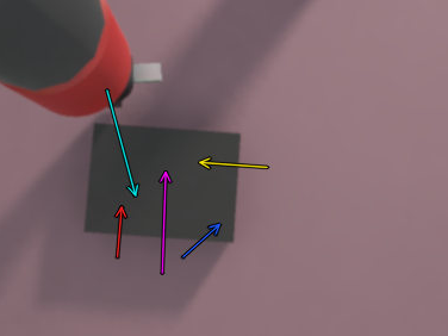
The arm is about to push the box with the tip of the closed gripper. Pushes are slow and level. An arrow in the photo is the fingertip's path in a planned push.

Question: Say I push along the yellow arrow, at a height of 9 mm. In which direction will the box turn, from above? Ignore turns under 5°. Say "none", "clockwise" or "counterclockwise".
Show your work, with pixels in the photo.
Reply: The push goes from (267, 167) to (200, 162).
In the photo, it goes mostly left.
The center of mass is at (164, 182).
The push's line passes above the center of mass.
Pushing left, above the center of mass, turns it counterclockwise.
Answer: counterclockwise
